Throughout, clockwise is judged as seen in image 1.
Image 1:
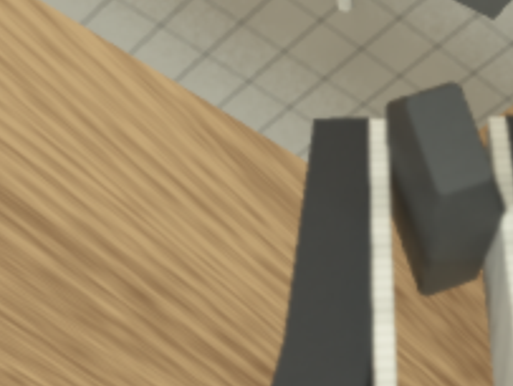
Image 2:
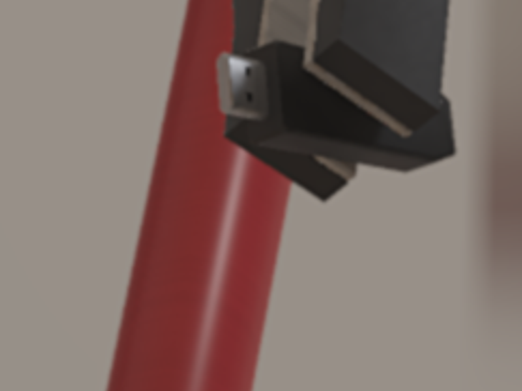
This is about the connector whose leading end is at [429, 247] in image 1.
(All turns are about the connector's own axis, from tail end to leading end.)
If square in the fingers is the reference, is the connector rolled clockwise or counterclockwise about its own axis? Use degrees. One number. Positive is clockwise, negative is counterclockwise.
-17
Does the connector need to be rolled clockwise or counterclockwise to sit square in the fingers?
Clockwise
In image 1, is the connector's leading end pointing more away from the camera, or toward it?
Away
